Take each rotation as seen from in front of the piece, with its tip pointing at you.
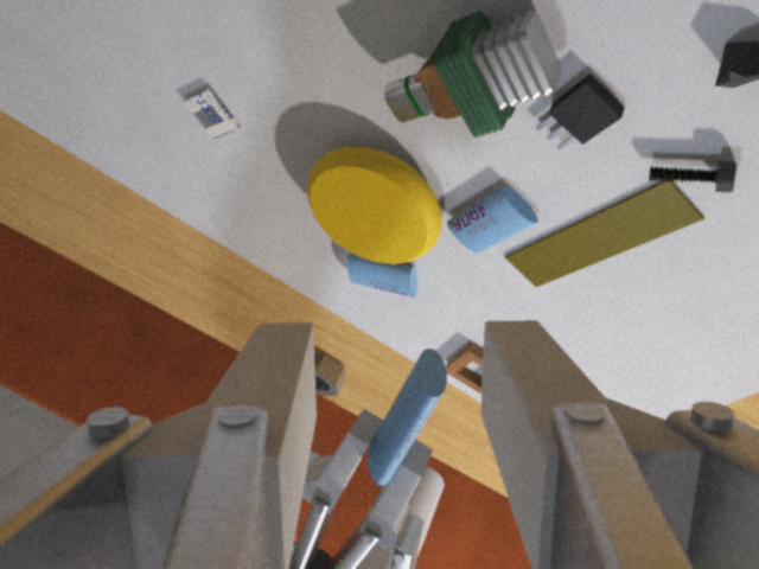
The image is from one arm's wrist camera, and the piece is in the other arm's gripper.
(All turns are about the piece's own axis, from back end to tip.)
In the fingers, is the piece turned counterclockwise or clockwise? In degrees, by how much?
counterclockwise, 16°
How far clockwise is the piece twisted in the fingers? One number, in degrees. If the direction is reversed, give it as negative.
-16
